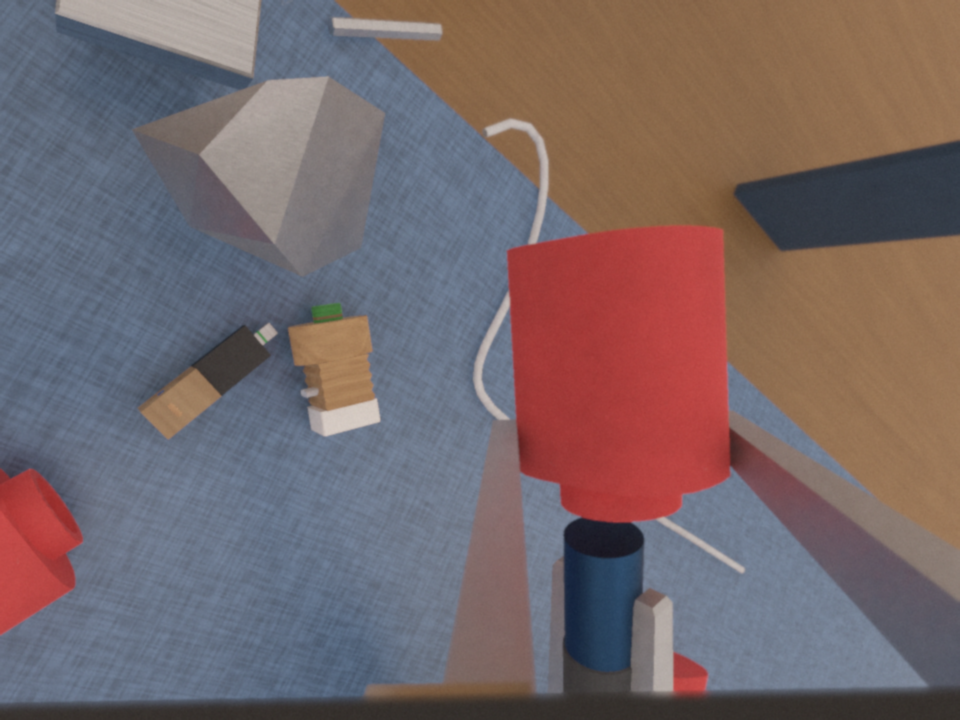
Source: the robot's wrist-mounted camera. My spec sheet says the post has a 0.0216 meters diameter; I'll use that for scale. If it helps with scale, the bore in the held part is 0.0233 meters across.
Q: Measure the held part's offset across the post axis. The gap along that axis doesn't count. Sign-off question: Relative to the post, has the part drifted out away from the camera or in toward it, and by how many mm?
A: In toward the camera, 1.2 mm
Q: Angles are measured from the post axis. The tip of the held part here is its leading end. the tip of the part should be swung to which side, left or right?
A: left
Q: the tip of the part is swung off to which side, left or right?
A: right
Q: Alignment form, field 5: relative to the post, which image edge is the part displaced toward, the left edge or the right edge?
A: Right edge
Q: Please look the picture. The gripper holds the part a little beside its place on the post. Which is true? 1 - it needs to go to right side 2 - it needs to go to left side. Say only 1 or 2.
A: 2
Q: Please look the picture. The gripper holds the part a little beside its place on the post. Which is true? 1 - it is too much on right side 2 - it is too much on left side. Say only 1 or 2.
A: 1
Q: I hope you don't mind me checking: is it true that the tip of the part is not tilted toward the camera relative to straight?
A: No
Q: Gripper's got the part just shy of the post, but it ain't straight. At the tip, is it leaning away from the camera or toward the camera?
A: Toward
